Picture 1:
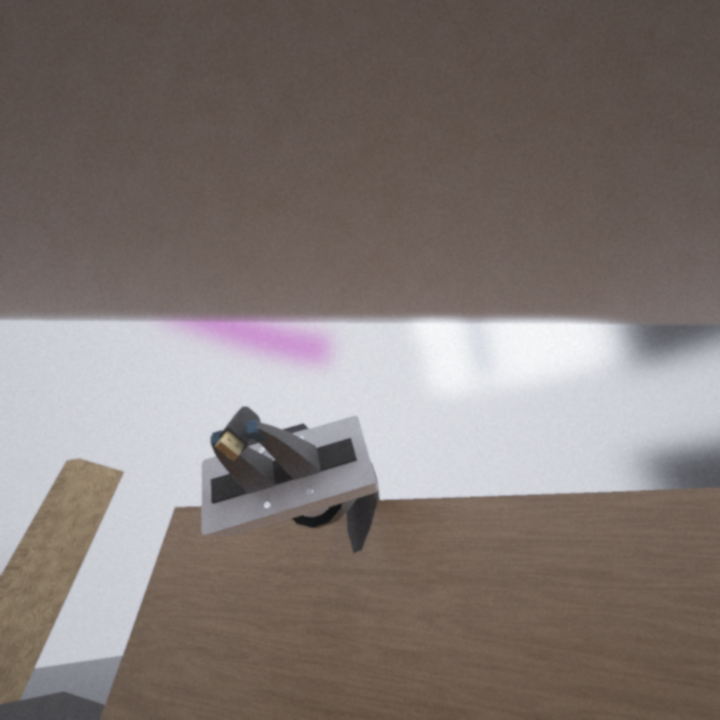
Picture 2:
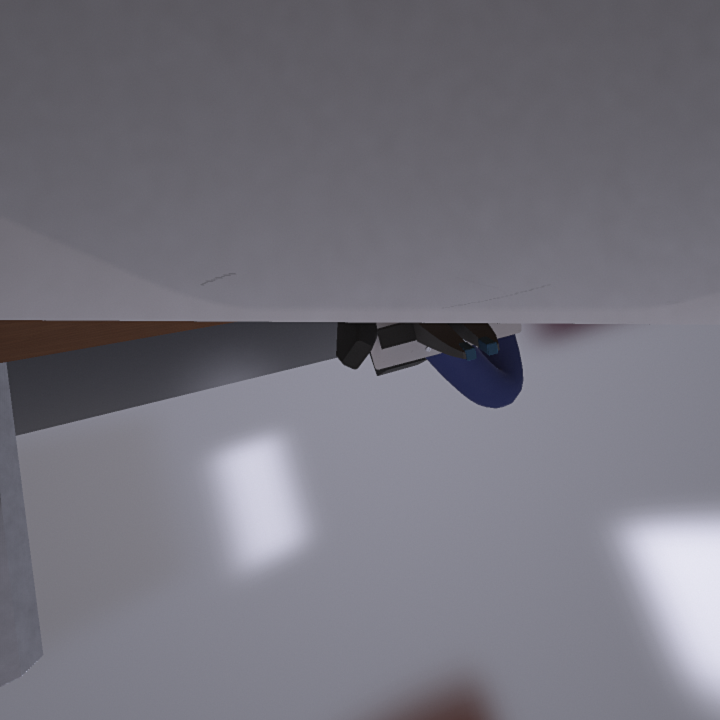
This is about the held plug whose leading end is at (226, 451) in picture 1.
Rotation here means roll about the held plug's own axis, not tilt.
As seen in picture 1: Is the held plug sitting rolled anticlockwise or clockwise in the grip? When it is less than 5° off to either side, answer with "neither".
anticlockwise
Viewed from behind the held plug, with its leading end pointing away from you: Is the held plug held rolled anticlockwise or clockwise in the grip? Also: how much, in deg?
29.5° clockwise
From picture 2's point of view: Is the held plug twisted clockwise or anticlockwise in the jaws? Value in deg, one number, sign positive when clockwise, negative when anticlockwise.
29.5
